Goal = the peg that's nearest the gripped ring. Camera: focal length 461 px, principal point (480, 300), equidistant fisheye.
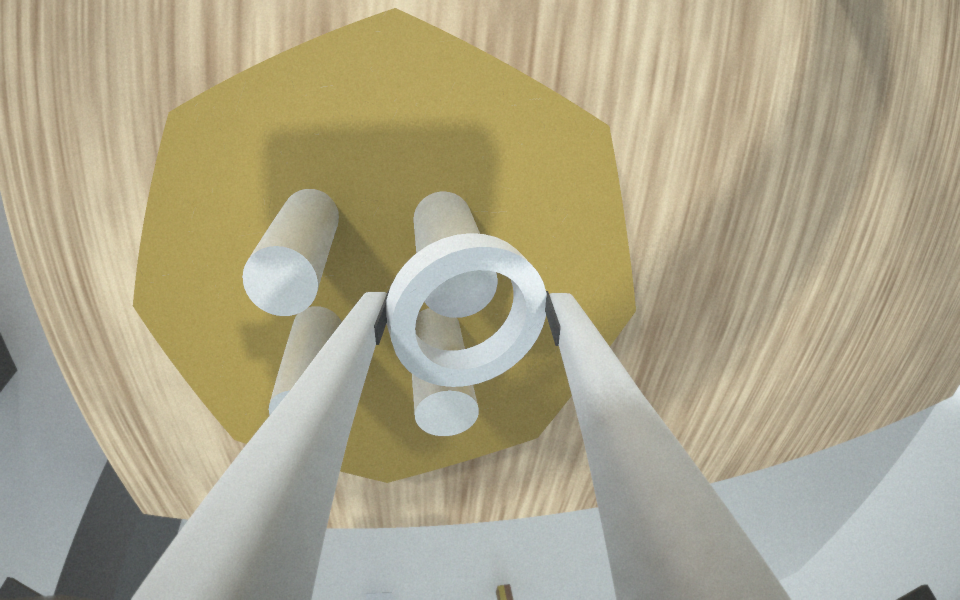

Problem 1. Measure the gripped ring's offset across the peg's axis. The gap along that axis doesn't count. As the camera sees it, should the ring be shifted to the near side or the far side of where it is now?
the near side

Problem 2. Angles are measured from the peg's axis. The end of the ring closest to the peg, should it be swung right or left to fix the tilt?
It should be swung right.

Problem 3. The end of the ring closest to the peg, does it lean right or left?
It leans left.

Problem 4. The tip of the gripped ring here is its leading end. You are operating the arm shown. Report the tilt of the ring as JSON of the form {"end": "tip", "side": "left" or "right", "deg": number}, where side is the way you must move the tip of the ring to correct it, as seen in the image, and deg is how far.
{"end": "tip", "side": "right", "deg": 9}

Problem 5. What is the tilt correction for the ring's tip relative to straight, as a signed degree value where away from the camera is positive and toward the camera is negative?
+2°

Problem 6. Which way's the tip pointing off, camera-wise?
Toward the camera.

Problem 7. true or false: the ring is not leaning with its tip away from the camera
true
